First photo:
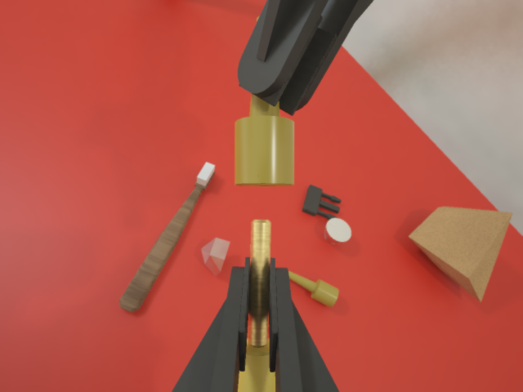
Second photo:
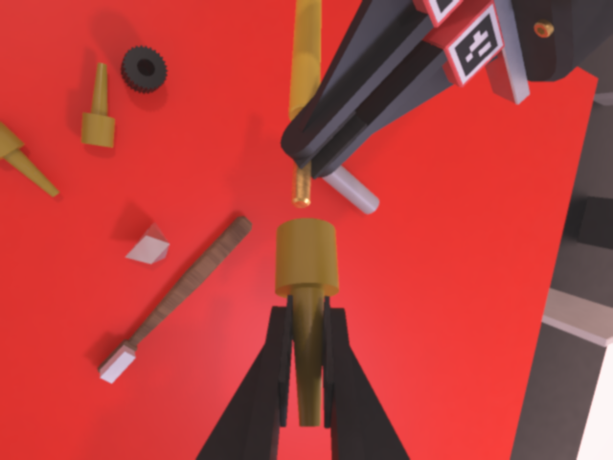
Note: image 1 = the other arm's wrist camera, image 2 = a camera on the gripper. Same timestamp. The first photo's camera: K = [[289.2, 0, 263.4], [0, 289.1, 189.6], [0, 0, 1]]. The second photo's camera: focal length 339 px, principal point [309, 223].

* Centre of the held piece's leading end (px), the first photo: [264, 185]
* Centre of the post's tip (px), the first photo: [261, 219]
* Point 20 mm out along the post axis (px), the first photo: [263, 149]
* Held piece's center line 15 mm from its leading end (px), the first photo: [264, 131]
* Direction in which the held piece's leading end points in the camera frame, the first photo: [0.00, 1.00, -0.02]
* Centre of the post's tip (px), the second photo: [300, 204]
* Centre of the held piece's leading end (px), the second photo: [305, 231]
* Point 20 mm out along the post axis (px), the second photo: [297, 269]
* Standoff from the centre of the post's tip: 9 mm
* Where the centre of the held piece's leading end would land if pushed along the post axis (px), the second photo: [306, 201]
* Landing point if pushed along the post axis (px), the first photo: [263, 220]

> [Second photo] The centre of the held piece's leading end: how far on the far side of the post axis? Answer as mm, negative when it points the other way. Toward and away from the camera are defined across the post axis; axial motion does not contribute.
-2

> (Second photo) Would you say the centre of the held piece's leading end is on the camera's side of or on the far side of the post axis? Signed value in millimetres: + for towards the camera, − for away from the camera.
2

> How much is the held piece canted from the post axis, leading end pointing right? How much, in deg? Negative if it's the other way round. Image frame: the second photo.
-3

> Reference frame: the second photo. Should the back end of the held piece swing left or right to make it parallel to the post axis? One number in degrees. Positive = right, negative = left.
-3

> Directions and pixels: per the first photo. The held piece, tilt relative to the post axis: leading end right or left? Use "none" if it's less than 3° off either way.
none
